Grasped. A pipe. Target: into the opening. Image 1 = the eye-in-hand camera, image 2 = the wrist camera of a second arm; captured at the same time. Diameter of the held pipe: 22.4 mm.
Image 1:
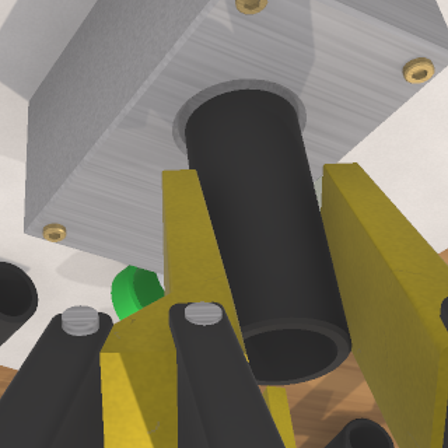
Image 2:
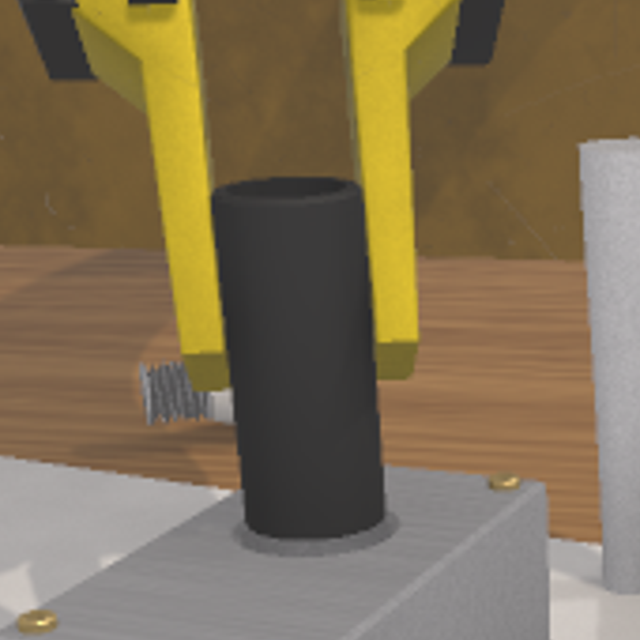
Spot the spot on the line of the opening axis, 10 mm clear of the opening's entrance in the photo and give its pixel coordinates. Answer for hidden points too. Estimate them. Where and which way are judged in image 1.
(245, 163)

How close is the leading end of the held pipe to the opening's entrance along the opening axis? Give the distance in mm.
1.5 mm

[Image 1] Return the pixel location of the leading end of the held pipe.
(240, 128)

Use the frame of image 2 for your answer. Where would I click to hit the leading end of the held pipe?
(316, 516)

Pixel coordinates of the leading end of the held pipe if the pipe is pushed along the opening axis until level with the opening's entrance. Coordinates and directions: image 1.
(239, 123)

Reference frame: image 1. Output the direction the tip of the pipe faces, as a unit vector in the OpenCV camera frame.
[0.02, -0.75, 0.67]

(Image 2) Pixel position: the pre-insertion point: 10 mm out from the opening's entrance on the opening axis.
(310, 467)

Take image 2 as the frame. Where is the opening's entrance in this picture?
(316, 527)

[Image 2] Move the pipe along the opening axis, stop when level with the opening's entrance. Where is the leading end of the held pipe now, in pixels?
(317, 525)

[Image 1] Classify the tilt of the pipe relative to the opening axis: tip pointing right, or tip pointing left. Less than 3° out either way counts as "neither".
neither

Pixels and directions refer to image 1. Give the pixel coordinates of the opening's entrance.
(238, 126)
